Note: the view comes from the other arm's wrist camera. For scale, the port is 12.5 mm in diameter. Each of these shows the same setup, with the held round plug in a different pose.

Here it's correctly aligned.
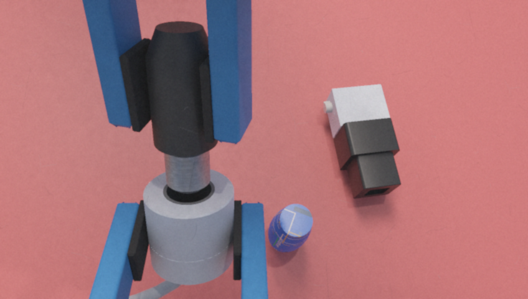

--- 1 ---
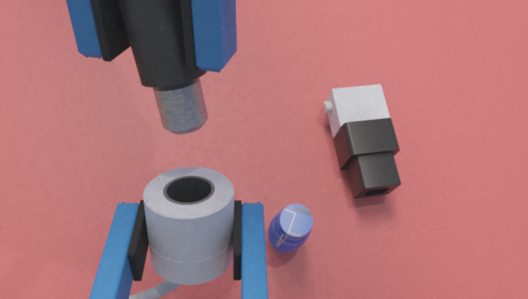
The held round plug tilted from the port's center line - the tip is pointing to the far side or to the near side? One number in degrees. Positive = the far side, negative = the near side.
-6.5

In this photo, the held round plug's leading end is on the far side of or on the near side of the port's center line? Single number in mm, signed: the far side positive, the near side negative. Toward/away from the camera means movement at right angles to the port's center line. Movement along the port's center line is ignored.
+2.2

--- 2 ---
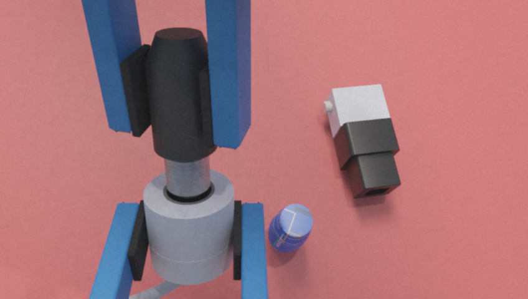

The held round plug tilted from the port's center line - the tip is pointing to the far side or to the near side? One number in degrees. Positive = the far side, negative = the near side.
-0.1

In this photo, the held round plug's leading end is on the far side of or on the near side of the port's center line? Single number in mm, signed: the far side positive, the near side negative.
0.0

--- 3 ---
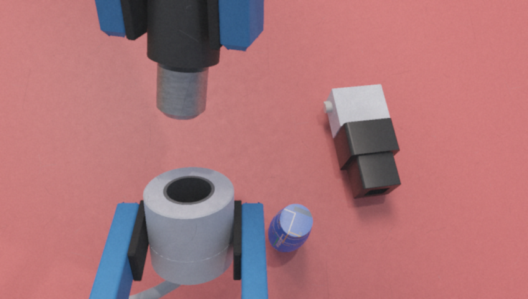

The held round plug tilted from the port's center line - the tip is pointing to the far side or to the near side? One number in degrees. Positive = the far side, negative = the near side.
-2.5

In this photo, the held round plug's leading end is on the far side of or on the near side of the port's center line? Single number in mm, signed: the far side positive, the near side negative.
-2.2

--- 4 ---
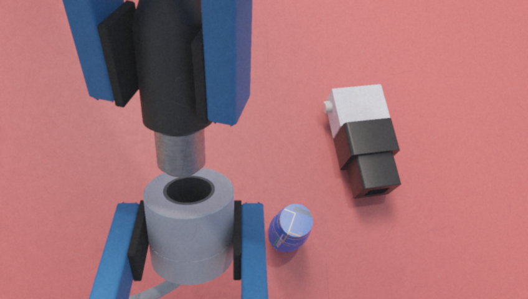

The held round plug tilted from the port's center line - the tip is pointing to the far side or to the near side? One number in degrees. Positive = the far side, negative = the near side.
0.0

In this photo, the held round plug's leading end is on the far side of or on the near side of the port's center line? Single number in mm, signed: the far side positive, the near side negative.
-6.7
